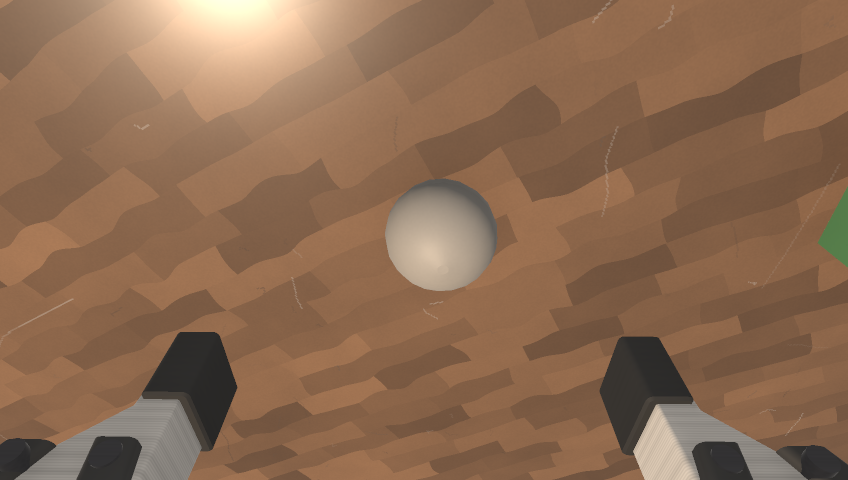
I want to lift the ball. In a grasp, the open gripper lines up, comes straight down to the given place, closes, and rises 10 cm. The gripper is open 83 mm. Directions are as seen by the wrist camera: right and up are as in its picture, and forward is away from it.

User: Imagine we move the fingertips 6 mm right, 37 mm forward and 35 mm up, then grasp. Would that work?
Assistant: Yes
